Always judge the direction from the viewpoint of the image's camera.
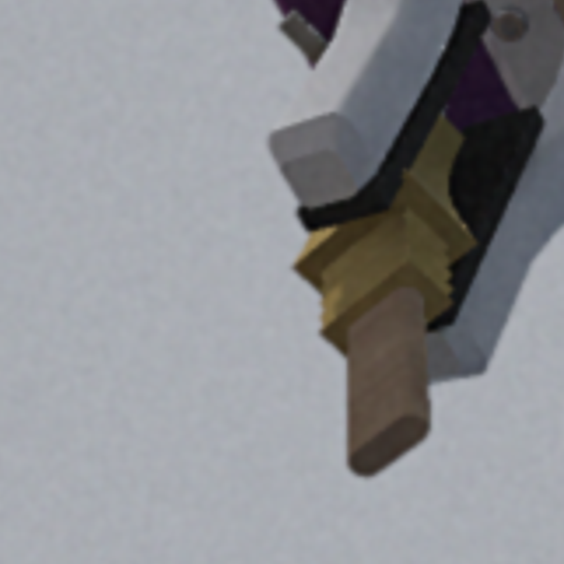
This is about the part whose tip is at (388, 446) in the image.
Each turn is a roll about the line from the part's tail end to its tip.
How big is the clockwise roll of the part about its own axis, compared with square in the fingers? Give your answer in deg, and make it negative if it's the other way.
-15
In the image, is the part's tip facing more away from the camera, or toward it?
toward
